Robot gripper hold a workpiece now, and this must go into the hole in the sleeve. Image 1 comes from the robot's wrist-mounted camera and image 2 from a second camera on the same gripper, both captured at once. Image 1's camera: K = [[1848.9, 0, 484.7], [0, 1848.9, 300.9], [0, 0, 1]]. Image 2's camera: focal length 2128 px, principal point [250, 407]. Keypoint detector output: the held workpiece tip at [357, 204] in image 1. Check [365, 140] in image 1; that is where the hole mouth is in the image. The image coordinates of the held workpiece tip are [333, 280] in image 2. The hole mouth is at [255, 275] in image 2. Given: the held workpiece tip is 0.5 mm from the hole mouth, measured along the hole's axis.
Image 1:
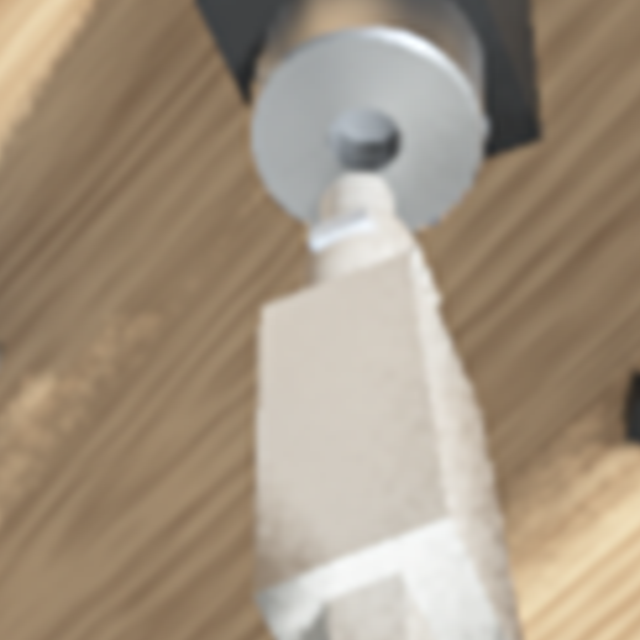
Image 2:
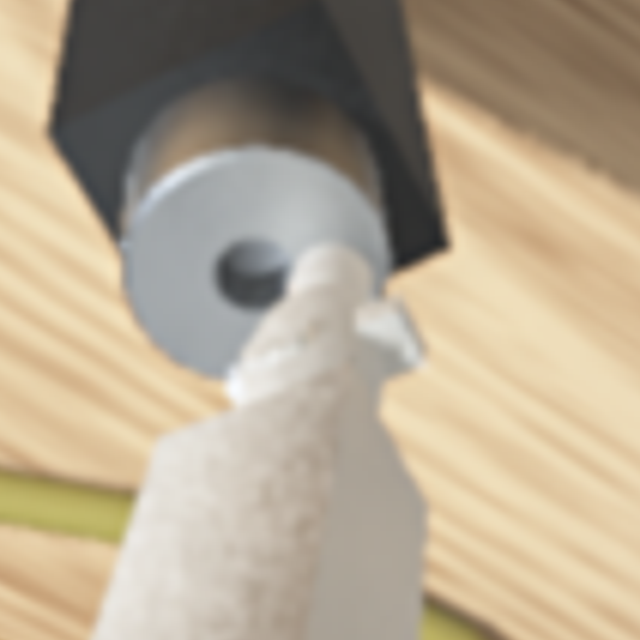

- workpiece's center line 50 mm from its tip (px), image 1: [390, 564]
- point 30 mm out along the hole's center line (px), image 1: [343, 363]
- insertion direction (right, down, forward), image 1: [-0.01, -0.52, 0.85]
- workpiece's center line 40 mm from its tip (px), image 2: [266, 610]
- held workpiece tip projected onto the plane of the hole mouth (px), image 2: [333, 276]
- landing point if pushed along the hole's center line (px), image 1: [357, 200]

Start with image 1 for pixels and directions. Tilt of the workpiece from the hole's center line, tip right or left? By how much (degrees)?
left, 4°

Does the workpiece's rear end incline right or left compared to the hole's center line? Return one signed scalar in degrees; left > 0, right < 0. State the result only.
-4

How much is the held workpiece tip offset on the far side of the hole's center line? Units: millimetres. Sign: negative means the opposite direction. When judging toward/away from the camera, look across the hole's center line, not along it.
5.1

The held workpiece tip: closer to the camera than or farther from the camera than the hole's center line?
farther

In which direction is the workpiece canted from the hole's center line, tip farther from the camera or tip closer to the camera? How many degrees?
farther, 7°

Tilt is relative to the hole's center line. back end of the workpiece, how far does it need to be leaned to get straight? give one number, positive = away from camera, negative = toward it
+7°
